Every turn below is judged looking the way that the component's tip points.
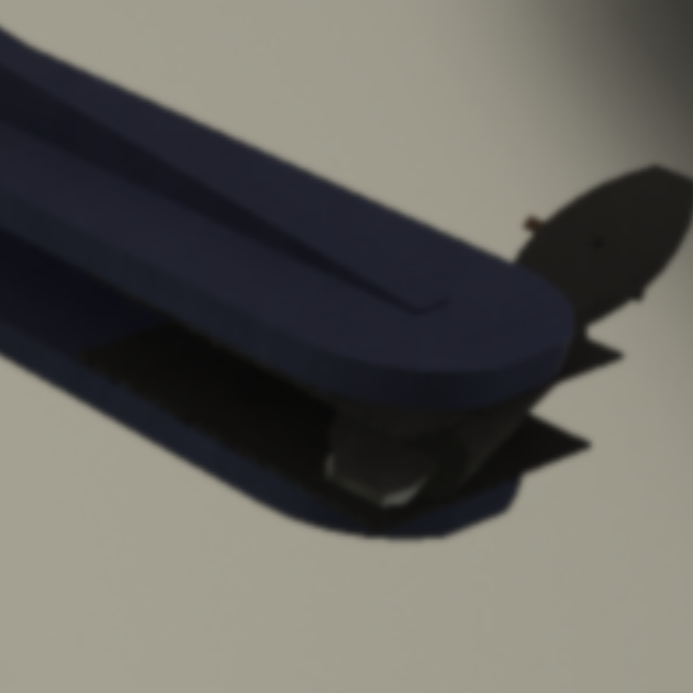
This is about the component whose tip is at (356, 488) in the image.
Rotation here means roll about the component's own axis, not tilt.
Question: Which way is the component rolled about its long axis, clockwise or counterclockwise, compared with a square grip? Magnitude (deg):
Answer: 9.6 degrees counterclockwise
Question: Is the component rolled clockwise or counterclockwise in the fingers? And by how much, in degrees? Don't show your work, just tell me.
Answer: 9.6 degrees counterclockwise
